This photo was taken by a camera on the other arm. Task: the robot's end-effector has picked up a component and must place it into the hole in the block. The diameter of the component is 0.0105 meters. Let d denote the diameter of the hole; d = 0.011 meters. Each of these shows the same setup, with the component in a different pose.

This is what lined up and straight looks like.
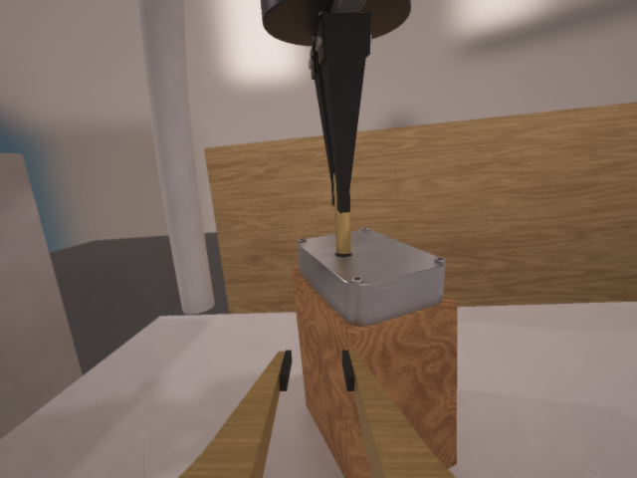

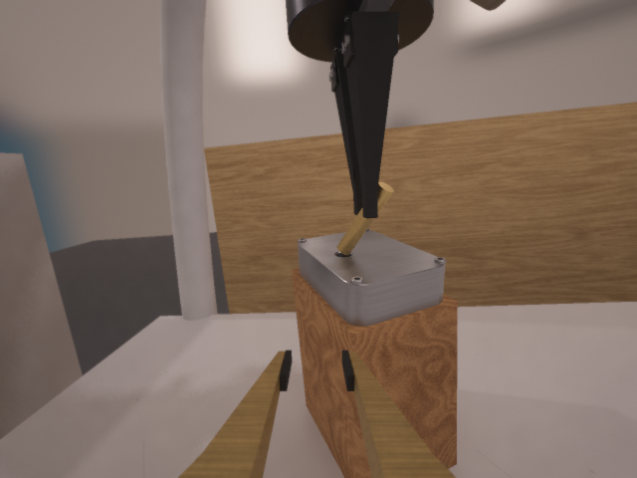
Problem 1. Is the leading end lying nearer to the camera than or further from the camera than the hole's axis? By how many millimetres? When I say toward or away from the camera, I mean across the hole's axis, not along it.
0.0 mm
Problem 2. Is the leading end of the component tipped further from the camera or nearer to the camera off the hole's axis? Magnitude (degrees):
further, 19 deg
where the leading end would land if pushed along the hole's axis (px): (343, 253)

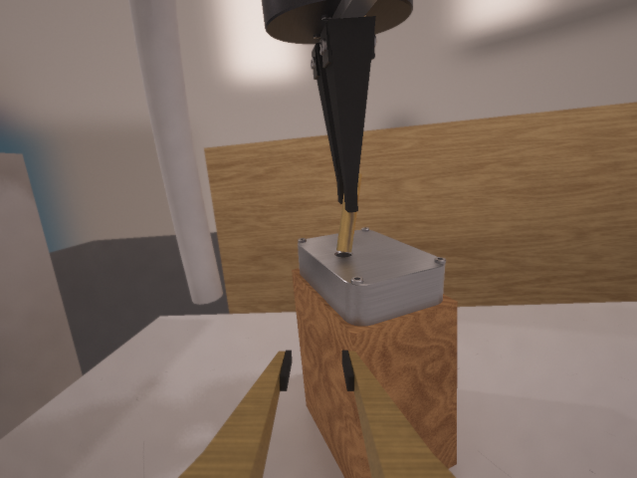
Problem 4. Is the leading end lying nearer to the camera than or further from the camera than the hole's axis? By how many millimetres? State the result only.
nearer, 4.3 mm
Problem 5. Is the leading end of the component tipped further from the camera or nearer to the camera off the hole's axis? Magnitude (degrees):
nearer, 19 deg
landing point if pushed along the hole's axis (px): (344, 256)

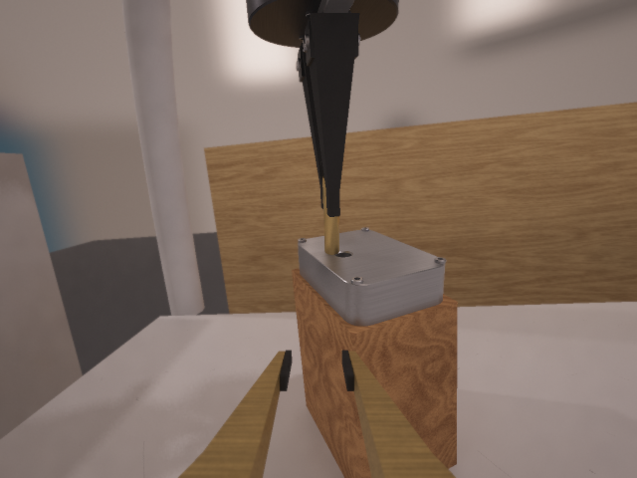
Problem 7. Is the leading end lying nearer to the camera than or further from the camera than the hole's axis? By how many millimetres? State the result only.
further, 3.7 mm
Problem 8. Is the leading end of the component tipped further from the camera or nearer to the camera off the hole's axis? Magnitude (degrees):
further, 10 deg
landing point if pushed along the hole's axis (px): (332, 252)

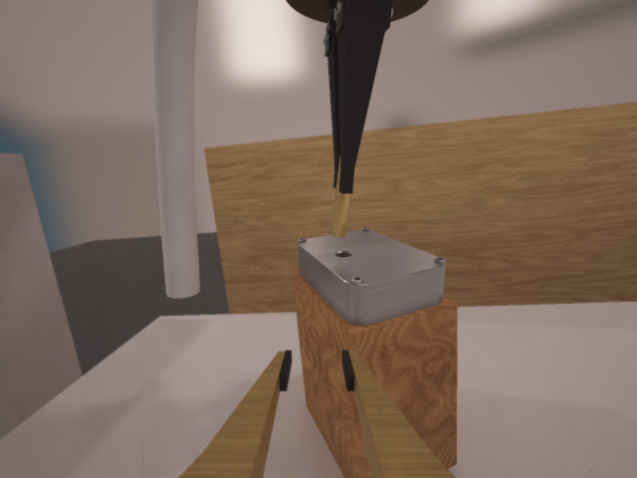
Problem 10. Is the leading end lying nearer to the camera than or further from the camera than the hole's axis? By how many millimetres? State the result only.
nearer, 0.9 mm
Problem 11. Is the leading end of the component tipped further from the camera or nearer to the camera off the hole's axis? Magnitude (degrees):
further, 2 deg
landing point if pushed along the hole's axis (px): (338, 254)

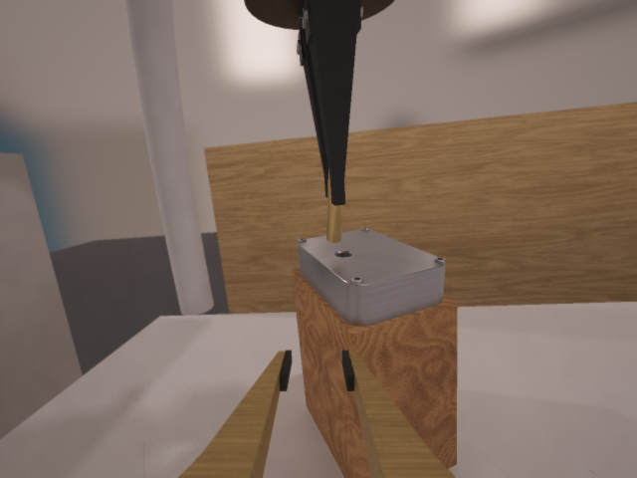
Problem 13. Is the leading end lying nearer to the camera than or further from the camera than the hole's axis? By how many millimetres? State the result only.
further, 2.3 mm
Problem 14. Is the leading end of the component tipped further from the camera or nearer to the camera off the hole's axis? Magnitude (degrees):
further, 18 deg
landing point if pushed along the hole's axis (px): (334, 253)

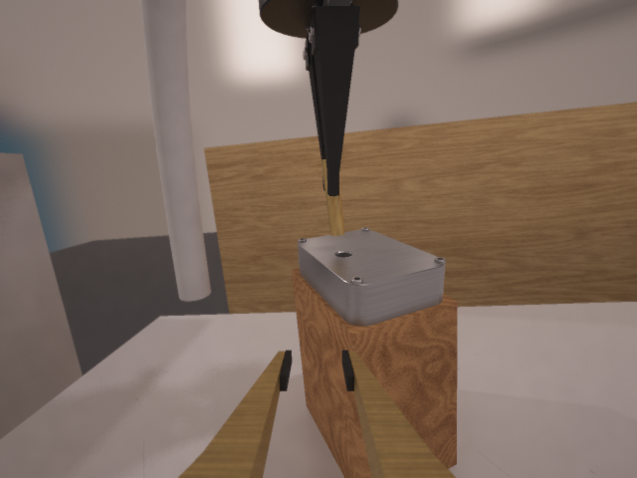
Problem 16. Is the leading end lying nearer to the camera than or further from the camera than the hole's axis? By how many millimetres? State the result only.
further, 13.4 mm
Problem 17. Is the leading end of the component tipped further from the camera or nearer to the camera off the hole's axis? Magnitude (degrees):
nearer, 1 deg
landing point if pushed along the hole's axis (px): (338, 247)

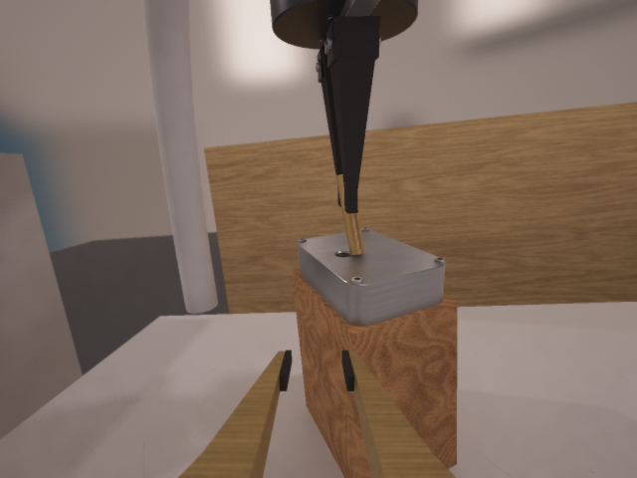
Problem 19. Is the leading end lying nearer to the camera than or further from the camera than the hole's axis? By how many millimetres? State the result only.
nearer, 3.0 mm
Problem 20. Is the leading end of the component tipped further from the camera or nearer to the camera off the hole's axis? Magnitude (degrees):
nearer, 9 deg
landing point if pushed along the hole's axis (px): (357, 255)
